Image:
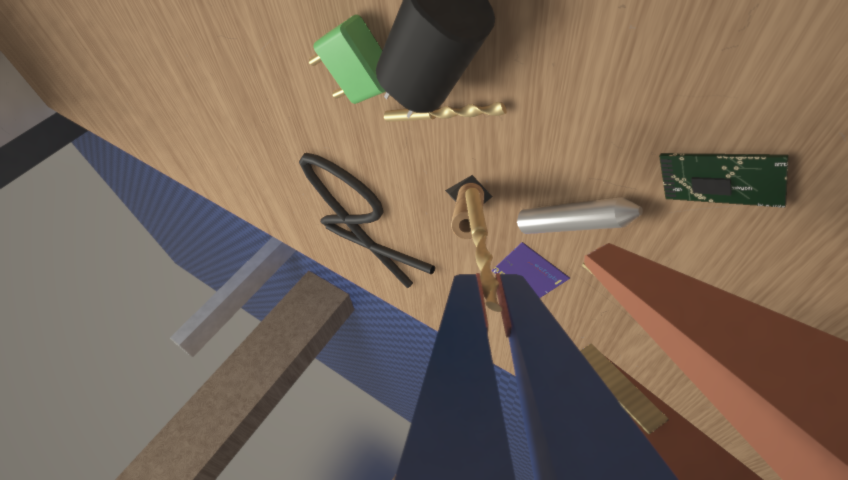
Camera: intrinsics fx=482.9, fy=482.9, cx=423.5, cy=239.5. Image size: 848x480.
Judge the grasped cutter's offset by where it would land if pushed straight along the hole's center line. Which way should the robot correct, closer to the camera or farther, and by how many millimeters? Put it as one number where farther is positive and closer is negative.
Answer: +19.2 mm
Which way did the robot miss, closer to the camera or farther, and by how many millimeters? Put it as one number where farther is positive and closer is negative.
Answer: -19.2 mm
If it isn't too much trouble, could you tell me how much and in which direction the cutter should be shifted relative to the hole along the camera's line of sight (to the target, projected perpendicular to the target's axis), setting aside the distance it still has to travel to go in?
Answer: 19.2 mm away from the camera
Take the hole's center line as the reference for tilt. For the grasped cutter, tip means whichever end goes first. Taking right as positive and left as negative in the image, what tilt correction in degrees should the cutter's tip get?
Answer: 9°
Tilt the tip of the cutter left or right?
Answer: Right
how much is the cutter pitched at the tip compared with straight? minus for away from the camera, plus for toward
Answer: +6°
